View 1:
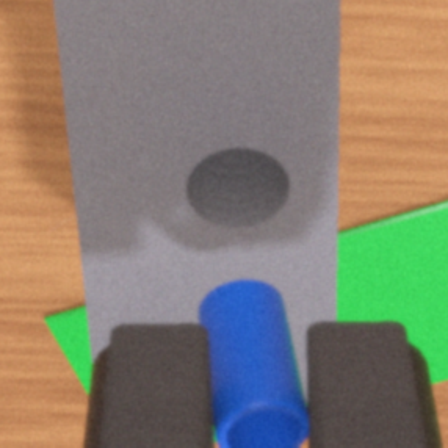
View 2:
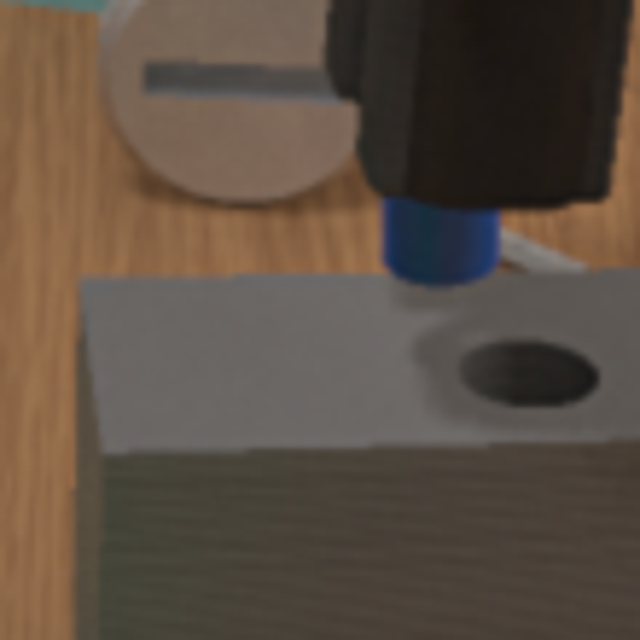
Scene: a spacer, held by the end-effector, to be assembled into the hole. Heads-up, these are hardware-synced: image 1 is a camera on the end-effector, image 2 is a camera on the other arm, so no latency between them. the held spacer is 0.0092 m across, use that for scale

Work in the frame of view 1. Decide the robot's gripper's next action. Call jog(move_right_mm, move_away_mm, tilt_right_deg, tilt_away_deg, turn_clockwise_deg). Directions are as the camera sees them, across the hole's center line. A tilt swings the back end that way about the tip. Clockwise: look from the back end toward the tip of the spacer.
jog(0.9, -7.6, -4, -4, 0)
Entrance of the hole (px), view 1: [237, 188]
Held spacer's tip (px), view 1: [241, 309]
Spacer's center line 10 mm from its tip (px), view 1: [255, 389]
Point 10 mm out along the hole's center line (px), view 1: [244, 254]
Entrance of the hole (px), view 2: [528, 373]
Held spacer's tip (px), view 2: [440, 256]
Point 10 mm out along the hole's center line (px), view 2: [537, 260]
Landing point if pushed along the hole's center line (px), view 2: [432, 372]
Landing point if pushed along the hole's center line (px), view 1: [234, 241]

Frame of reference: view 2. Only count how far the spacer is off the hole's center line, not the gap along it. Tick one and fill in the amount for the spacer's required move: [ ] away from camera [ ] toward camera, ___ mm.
Away from camera, 1 mm
